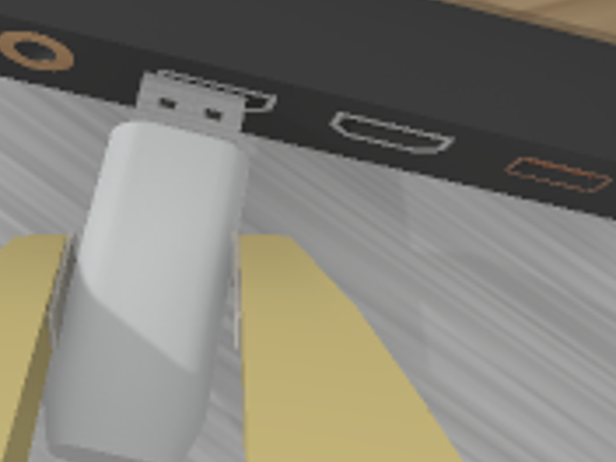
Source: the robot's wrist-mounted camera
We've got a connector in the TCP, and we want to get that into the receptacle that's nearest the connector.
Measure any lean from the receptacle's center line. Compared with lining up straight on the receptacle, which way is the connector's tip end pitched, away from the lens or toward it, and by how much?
Away from the lens, 10°

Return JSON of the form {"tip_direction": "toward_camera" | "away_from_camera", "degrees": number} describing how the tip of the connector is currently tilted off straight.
{"tip_direction": "away_from_camera", "degrees": 10}

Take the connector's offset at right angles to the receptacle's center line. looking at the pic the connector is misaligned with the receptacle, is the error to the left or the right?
to the left
